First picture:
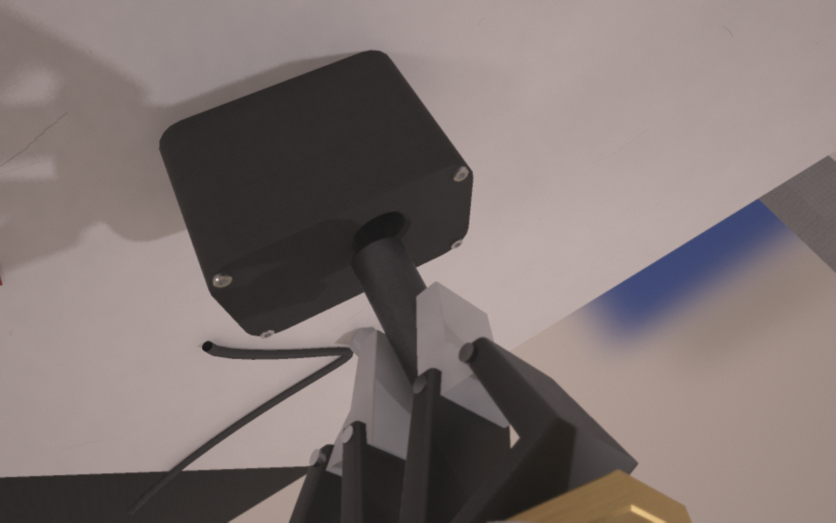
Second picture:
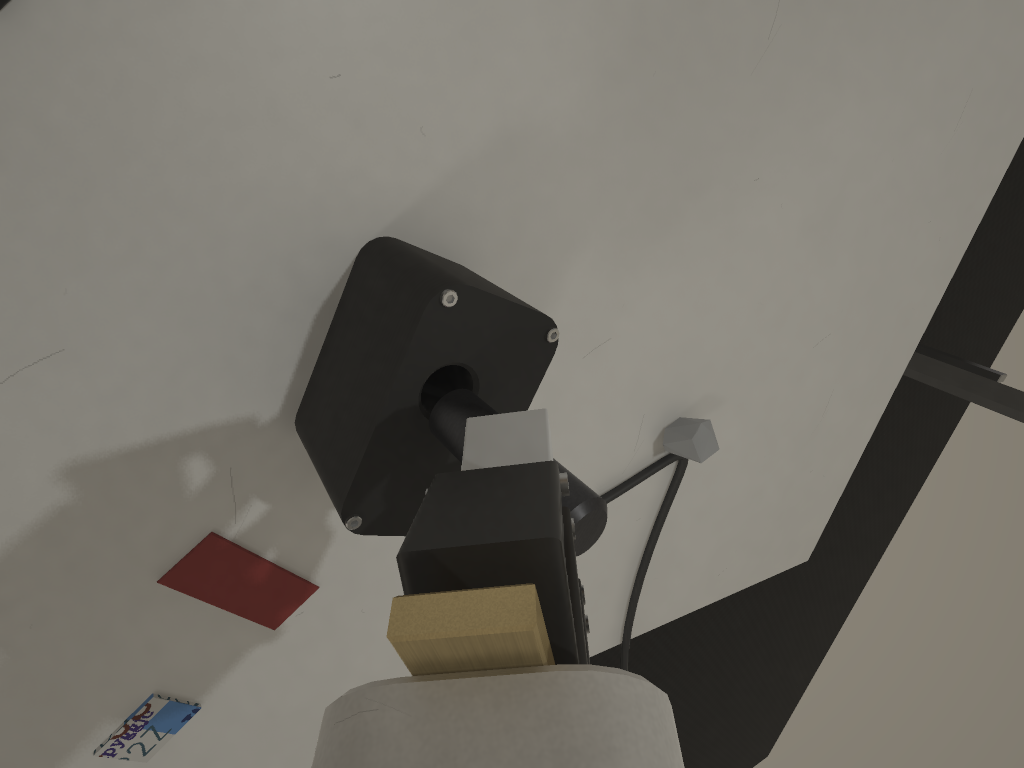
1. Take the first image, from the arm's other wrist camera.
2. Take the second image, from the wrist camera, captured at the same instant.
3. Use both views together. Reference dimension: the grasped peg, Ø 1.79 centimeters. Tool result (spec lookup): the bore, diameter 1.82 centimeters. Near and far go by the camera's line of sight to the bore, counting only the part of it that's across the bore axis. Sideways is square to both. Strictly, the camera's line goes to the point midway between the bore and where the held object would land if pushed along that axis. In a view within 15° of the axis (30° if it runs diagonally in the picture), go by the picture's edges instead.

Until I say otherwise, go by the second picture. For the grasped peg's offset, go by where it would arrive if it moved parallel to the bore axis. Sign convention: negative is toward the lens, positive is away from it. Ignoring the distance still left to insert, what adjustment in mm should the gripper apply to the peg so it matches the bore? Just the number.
-3
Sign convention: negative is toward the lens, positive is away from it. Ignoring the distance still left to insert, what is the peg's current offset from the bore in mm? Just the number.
3
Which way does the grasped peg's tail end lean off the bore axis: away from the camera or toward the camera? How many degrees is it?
5° away
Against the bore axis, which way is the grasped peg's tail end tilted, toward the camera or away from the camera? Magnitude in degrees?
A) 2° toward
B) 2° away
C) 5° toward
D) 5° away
D
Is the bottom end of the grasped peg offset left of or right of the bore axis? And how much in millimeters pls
4 mm left
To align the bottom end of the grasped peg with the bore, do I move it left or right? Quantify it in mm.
4 mm right
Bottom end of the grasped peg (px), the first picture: [373, 248]
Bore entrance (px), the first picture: [381, 233]
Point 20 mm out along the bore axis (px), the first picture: [409, 282]
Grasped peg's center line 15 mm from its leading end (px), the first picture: [394, 288]
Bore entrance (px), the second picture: [449, 393]
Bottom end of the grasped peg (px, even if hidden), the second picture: [450, 411]
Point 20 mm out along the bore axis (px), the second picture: [481, 424]
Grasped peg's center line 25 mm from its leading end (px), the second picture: [498, 454]
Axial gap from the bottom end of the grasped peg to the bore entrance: 3 mm
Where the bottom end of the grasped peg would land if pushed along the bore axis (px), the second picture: [446, 406]
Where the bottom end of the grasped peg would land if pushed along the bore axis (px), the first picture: [369, 240]
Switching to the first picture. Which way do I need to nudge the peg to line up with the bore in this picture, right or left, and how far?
Right, 5 mm
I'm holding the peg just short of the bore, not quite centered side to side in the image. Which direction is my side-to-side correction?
Rightward.
